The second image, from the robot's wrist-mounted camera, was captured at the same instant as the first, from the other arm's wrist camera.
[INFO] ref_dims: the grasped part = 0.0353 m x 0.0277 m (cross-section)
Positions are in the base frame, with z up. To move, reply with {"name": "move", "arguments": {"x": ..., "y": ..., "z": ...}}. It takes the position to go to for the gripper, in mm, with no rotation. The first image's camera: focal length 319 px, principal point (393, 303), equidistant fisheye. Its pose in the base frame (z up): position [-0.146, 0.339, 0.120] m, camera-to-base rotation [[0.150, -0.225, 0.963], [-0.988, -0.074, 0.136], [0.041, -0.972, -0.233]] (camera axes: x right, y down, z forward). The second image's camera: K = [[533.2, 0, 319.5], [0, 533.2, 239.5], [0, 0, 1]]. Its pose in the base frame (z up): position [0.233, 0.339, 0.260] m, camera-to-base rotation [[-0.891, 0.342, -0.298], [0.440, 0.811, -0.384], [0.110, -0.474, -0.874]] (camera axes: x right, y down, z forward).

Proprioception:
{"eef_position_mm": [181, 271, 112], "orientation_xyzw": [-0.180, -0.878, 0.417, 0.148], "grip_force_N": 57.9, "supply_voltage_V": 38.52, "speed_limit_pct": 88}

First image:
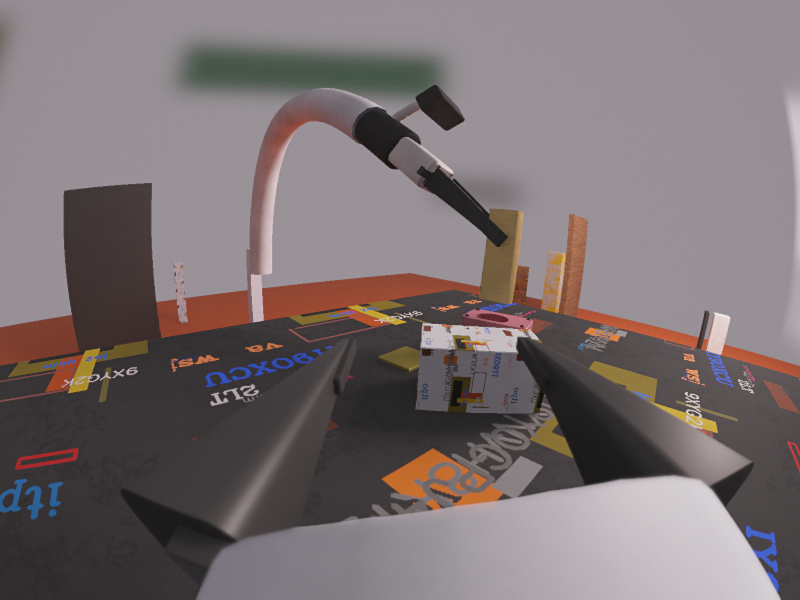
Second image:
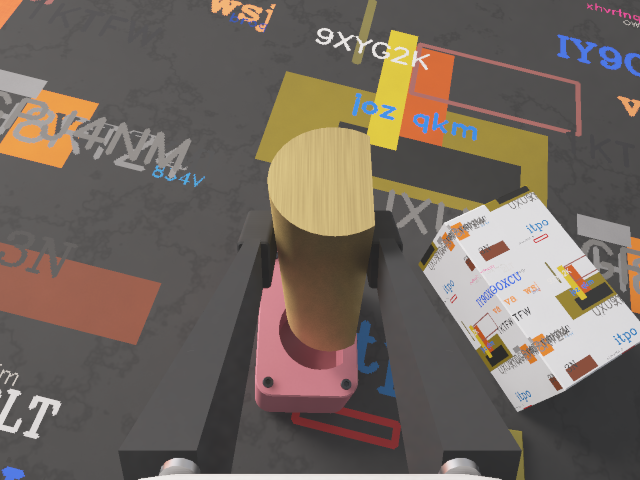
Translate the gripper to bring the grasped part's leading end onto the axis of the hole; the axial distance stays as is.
{"name": "move", "arguments": {"x": 184, "y": 272, "z": 112}}
